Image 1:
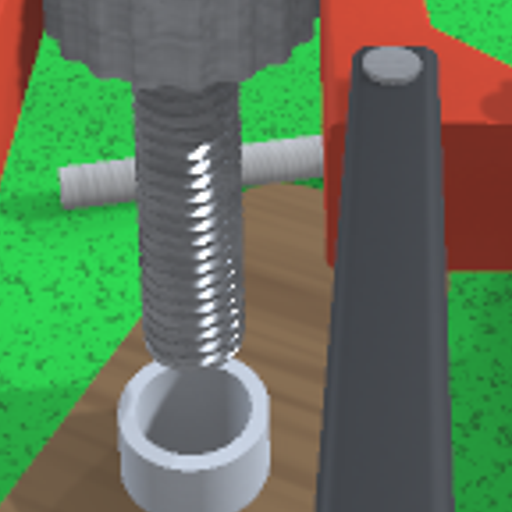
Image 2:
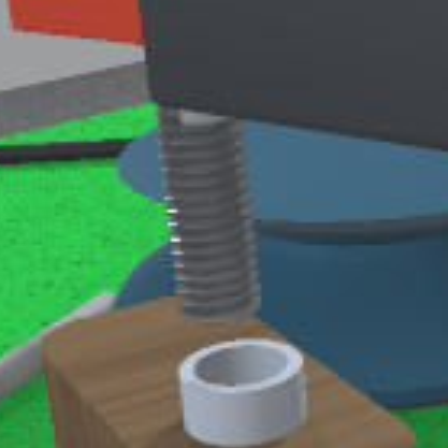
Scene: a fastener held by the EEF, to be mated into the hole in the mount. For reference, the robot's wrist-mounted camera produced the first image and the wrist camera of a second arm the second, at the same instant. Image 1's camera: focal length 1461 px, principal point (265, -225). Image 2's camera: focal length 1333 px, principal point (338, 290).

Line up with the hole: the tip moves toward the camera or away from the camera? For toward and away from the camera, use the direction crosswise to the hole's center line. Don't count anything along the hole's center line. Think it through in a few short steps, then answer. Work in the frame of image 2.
Image 2: tip at (220, 308), hole at (240, 364)
Image 1: tip at (194, 336), hole at (193, 407)
Let g be the gap along the axis, d the offset away from image 2's camera, and s the offset to the right in image 2
s ≈ -2.0 mm
In image 2 it looks 8.2 mm out along the axis: 0.91 g + 0.41 d = 8.2
In image 1 it looks 0.3 mm across the axis (right is positive): 0.78 d + 0.62 s = 0.3
Solving: g = 8.1 mm, d = 2.0 mm
Final answer: Toward

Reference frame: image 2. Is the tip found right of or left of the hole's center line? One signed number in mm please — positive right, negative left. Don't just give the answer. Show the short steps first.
Tip at (220, 308), hole at (240, 364)
Gap along the axis ≈ 8.1 mm
Pushed straight in, it lands at (226, 360)
Its miss has a component of 13.9 px left
Scale that way ≈ 7.05 px/mm
Offset = 13.9 / 7.05 = 2.0 mm
Final answer: -2.0
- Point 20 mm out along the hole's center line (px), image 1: (189, 272)
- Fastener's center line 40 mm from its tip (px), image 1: (184, 44)
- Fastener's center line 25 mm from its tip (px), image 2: (201, 136)
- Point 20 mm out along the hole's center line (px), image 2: (226, 231)
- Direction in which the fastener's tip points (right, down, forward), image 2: [0.07, 0.93, 0.37]
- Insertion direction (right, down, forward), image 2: [0.07, 0.93, 0.37]
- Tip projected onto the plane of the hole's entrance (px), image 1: (195, 389)

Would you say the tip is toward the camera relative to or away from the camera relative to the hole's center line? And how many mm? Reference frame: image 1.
Away, 2.8 mm

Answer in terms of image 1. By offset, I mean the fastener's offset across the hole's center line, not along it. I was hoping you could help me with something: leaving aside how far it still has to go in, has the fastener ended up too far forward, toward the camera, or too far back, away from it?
back
